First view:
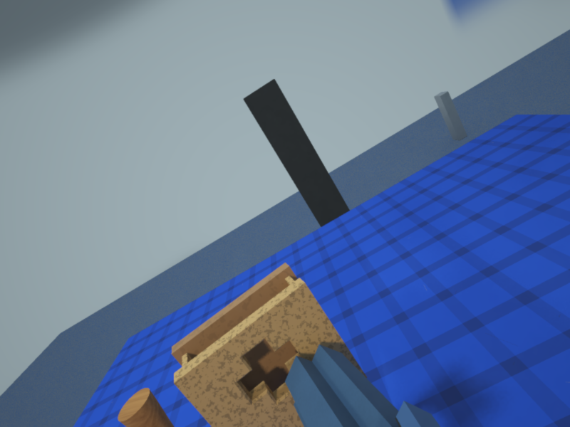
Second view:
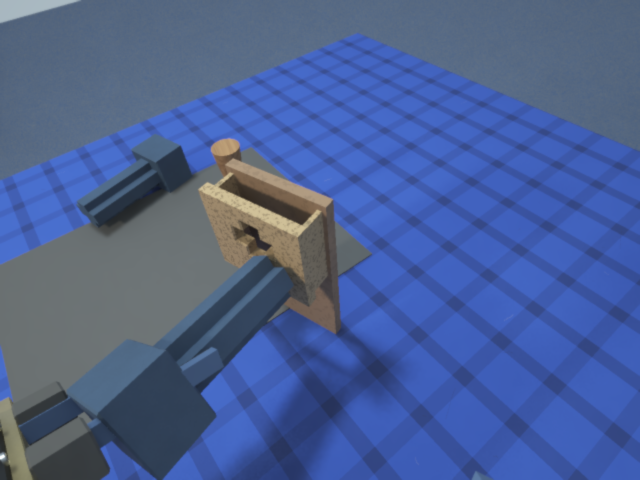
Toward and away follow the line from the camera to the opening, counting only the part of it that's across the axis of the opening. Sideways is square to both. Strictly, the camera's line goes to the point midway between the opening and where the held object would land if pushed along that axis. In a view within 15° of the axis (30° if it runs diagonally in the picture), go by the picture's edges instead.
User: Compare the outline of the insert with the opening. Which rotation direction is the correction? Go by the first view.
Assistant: Clockwise

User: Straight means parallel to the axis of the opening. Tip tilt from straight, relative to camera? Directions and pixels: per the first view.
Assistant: 7° away from the camera.

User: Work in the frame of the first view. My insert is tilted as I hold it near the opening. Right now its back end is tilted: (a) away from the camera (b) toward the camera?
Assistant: b

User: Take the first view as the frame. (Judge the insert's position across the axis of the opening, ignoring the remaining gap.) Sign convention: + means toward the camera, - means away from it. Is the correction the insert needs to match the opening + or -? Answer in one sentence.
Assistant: The correction is +.

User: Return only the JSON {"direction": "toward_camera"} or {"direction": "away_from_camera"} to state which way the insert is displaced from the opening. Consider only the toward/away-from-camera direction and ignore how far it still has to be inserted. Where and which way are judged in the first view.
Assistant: {"direction": "away_from_camera"}

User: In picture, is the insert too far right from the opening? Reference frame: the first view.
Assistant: Yes
